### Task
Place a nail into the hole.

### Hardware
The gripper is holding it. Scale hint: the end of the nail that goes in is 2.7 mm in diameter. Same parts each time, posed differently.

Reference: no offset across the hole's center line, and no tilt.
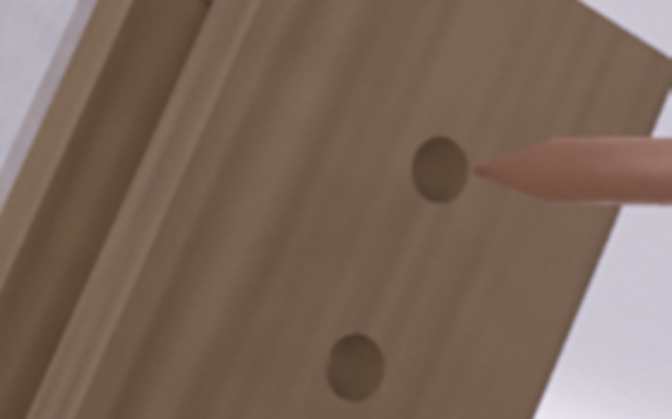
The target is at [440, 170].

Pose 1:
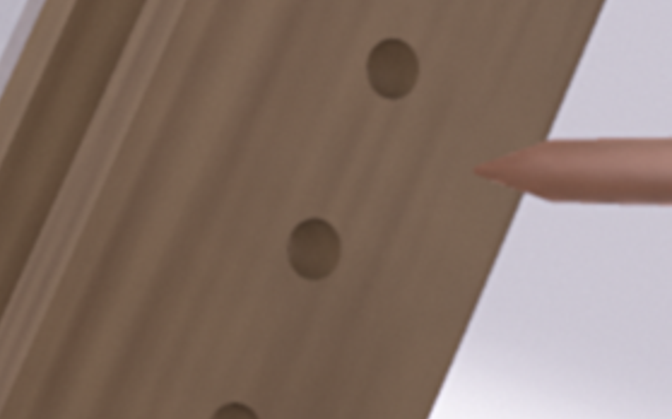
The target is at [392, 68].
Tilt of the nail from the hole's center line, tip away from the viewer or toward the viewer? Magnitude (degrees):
0°
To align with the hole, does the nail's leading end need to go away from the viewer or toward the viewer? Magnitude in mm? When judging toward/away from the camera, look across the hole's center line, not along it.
Away, 2.8 mm
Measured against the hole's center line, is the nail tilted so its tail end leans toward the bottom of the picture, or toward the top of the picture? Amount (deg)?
0°

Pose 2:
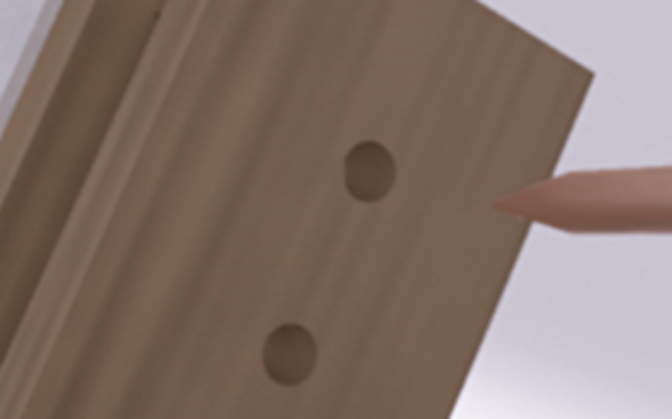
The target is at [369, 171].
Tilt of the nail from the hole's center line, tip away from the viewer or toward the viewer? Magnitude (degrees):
Away, 1°
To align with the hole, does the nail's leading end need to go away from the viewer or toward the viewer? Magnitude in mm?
Away, 0.1 mm
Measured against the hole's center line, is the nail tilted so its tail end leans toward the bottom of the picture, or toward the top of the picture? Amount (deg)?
Up, 3°

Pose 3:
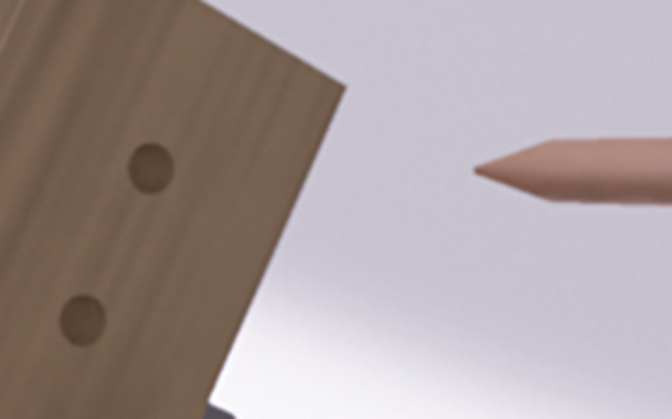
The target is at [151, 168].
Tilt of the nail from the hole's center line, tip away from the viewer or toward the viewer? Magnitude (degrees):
0°
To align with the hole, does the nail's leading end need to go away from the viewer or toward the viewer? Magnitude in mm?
0.0 mm
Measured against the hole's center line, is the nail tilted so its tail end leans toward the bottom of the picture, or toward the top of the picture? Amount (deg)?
0°

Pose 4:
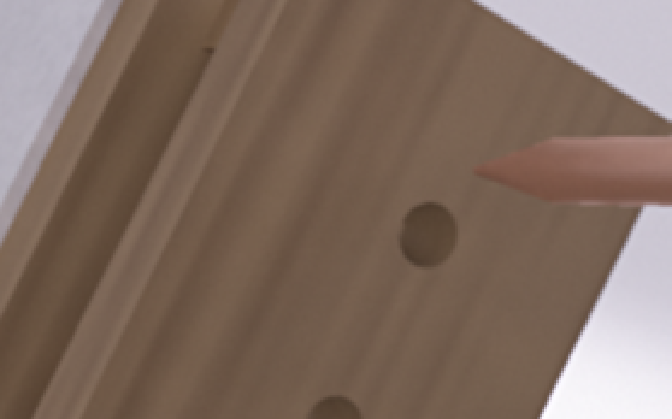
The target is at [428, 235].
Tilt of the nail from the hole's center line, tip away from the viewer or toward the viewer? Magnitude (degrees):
Toward, 2°
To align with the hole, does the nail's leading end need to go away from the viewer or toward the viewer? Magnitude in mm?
Away, 0.3 mm
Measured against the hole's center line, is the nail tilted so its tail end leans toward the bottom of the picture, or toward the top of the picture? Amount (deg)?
Up, 4°

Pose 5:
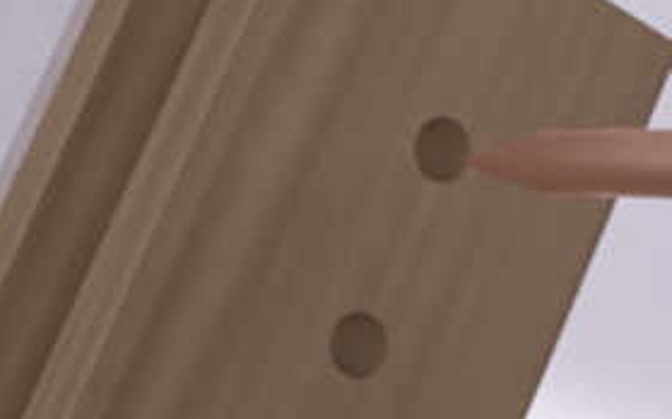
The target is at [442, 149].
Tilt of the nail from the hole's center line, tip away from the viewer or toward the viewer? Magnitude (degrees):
0°
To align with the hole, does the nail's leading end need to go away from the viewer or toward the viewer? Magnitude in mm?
Away, 1.2 mm
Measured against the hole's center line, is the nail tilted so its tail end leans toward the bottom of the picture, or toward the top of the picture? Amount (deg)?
Down, 1°

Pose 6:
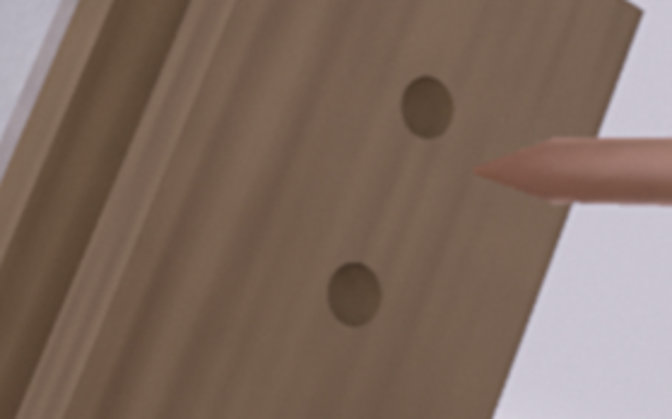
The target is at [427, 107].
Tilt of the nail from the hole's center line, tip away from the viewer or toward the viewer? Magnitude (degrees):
Away, 2°
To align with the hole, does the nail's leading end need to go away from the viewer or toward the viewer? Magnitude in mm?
Away, 3.0 mm
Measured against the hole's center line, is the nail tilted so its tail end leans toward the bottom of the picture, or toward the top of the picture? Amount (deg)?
Down, 2°

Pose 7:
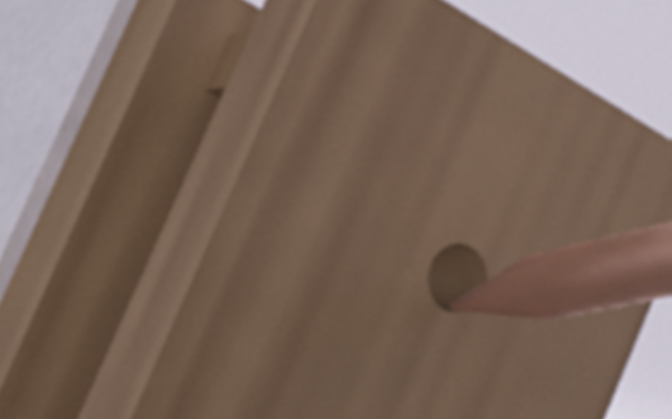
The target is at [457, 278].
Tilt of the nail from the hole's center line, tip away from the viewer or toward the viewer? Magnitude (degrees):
Toward, 5°
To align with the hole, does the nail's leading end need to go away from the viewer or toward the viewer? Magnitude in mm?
Away, 0.2 mm
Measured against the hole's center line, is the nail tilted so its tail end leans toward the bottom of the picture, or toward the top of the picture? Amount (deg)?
Up, 16°
